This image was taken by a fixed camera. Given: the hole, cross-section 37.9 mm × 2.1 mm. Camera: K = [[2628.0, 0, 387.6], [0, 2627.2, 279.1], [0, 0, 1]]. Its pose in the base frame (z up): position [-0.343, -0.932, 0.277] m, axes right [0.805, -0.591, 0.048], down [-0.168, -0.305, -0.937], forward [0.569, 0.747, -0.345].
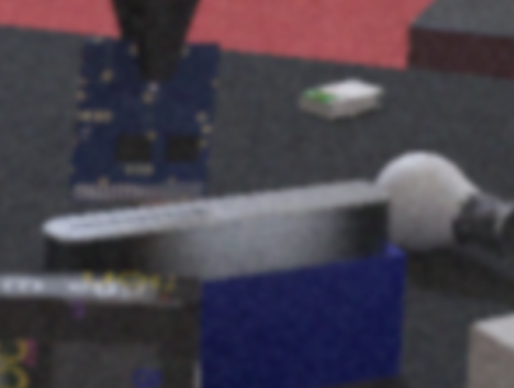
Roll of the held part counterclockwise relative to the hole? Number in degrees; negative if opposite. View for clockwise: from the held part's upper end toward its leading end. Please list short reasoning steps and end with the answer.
Across its leading end, its midline runs from (70, 199) to (203, 198)
Matched to the hole, that would run from (70, 199) to (203, 198)
So it's rolled about 0°
Answer: 0
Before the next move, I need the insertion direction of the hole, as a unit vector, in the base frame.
[0.00, 0.00, -1.00]
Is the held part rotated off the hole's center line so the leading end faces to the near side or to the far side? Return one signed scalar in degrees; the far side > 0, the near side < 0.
-5
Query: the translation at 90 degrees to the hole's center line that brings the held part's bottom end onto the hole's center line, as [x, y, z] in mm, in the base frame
[-0.1, -1.0, 0.0]
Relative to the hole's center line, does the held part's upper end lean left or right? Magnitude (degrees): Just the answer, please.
Right, 4 degrees
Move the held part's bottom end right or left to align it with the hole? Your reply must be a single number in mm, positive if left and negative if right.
-0.4
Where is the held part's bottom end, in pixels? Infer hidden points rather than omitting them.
(137, 199)
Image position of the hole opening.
(139, 218)
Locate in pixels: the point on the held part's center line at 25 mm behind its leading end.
(147, 102)
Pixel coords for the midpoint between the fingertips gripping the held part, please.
(149, 75)
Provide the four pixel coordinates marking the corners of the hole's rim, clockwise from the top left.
(68, 226), (204, 209), (208, 211), (71, 229)
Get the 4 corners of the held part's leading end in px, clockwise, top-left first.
(68, 199), (202, 197), (205, 199), (71, 200)
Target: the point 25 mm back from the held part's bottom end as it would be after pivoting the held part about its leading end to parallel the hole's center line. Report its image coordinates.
(139, 104)
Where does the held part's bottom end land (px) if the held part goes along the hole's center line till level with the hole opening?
(137, 217)
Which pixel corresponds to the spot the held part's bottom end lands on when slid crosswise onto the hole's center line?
(139, 200)
